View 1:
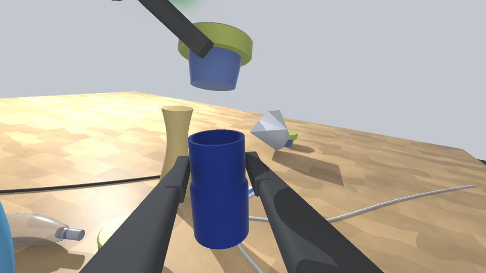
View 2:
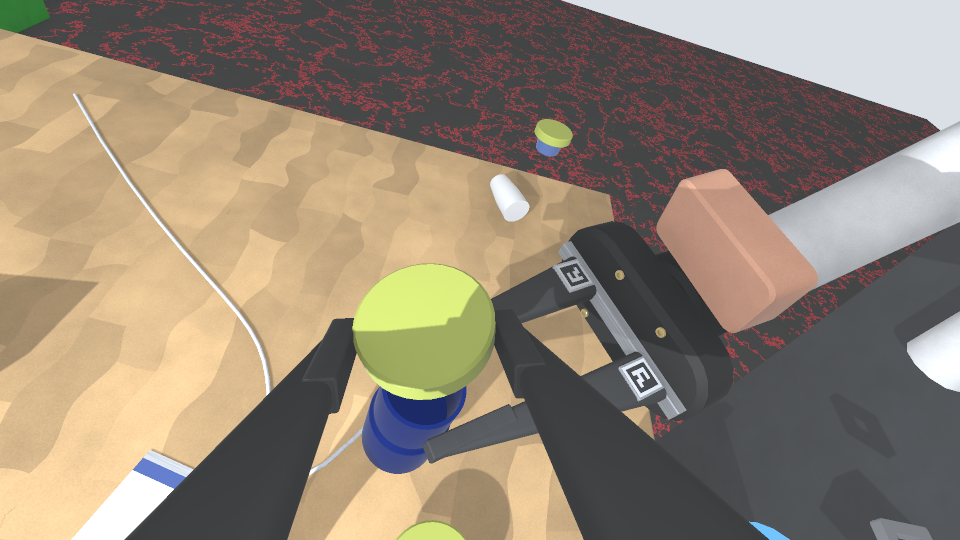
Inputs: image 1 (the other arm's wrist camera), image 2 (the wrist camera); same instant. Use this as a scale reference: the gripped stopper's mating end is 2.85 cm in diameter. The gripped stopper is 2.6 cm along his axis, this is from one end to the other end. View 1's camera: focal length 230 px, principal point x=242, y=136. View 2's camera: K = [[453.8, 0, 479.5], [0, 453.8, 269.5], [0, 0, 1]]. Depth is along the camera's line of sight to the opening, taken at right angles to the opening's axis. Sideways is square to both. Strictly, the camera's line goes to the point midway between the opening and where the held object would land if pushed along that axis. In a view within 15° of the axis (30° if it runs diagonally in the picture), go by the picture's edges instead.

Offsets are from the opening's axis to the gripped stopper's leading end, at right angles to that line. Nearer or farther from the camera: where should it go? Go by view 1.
nearer
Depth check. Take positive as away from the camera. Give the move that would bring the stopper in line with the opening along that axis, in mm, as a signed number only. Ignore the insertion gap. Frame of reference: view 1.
-3
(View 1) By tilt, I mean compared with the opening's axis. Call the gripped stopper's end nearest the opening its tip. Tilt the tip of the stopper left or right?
Right
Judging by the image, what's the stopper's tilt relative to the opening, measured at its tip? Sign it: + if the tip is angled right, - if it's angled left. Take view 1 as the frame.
-7.5°
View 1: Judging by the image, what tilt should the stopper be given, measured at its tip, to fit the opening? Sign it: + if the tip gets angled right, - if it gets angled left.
7.5°
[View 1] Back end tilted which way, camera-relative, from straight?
Away from the camera.
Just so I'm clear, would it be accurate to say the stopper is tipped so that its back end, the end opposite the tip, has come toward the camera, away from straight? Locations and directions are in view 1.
No
